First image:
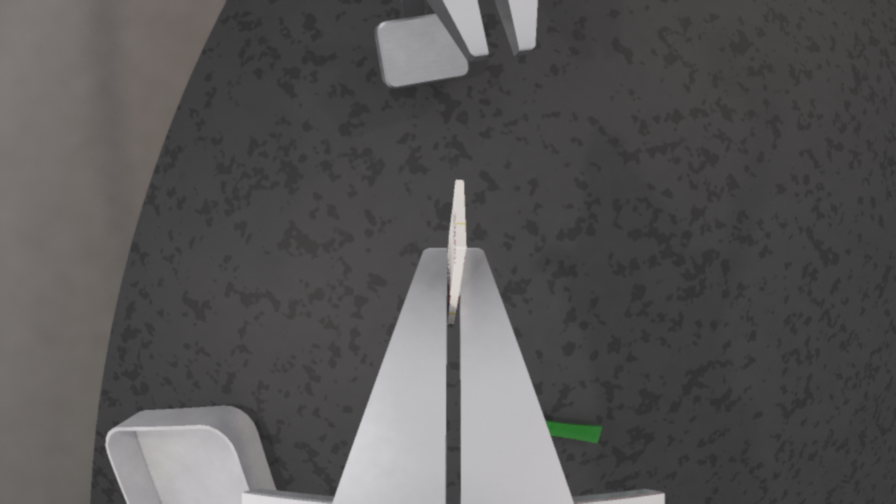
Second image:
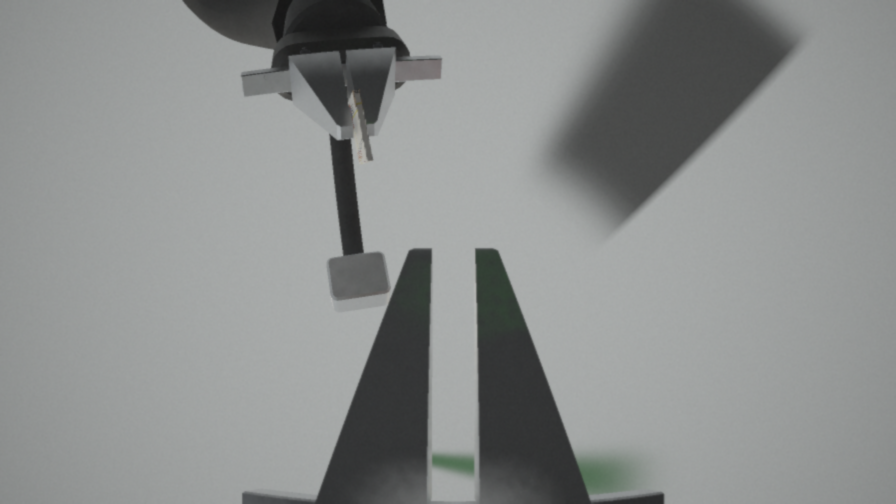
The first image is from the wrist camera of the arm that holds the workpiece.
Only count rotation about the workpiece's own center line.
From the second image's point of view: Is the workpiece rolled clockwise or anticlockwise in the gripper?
anticlockwise
